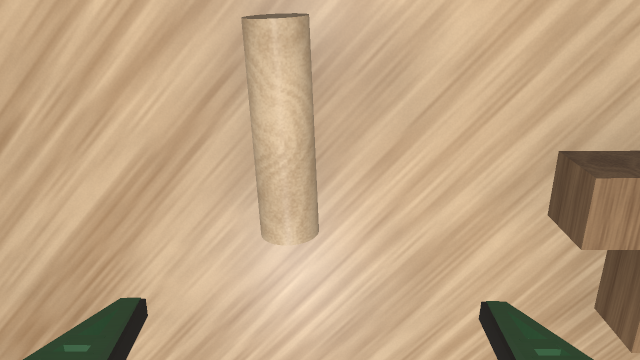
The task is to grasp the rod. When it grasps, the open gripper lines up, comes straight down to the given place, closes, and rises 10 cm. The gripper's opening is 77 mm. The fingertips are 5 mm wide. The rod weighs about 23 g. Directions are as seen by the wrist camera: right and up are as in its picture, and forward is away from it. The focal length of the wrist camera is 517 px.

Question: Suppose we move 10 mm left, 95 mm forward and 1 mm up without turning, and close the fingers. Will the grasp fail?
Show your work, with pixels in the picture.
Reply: Open fingertips: (198, 247) and (384, 249)
Their height above the table: 14 mm
Way in: clear.
Between the pads: nothing. They close 3 mm to the side of it.
Answer: Yes.

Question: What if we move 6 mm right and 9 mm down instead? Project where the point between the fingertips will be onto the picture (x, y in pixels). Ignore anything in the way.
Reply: (341, 347)
